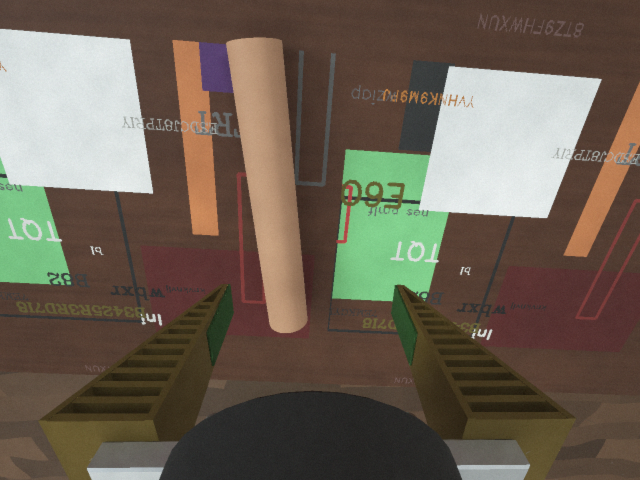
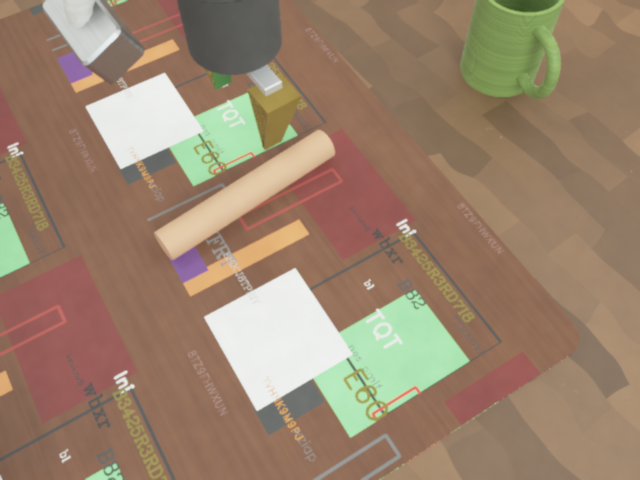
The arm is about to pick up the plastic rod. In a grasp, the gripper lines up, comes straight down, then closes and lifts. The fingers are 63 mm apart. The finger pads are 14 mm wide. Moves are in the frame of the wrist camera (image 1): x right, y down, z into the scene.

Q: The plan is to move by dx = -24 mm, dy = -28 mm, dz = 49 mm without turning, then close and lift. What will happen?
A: It's held firmly, and lifts cleanly.

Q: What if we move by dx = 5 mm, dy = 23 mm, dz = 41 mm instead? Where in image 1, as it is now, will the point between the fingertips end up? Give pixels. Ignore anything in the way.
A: (323, 328)

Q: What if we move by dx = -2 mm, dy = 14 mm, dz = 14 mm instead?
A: (310, 325)

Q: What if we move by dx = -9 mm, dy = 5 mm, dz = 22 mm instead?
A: (294, 302)

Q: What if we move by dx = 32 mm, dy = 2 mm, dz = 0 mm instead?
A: (394, 305)
